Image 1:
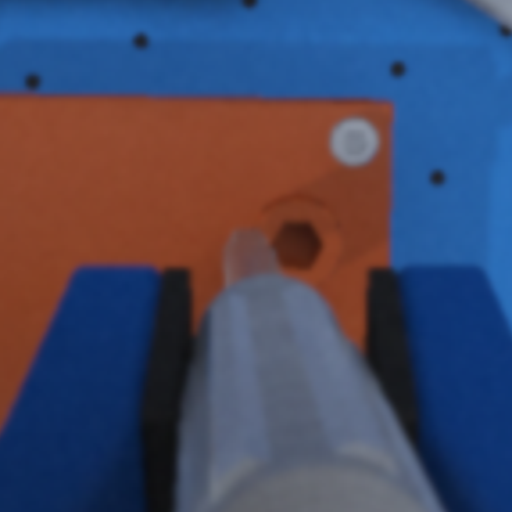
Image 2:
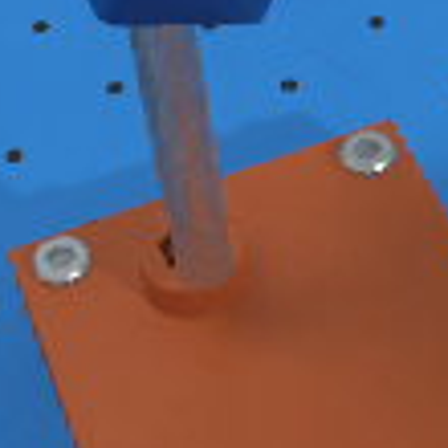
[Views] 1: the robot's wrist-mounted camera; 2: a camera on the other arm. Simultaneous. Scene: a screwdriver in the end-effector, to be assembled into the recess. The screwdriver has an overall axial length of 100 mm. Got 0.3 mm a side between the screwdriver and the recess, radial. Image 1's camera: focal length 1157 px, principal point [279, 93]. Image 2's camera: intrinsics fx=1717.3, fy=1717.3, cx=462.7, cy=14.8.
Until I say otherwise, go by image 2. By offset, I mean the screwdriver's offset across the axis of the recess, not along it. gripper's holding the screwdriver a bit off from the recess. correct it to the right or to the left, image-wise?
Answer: to the left
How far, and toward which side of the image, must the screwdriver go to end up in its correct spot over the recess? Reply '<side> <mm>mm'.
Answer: left 1.4mm
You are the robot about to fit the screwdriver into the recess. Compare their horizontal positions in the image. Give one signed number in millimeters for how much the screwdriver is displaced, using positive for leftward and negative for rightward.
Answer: -1.4 mm
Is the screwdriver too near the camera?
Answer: Yes
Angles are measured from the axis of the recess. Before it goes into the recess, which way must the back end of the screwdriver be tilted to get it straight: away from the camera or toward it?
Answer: The back end must be tilted 4° toward the camera.
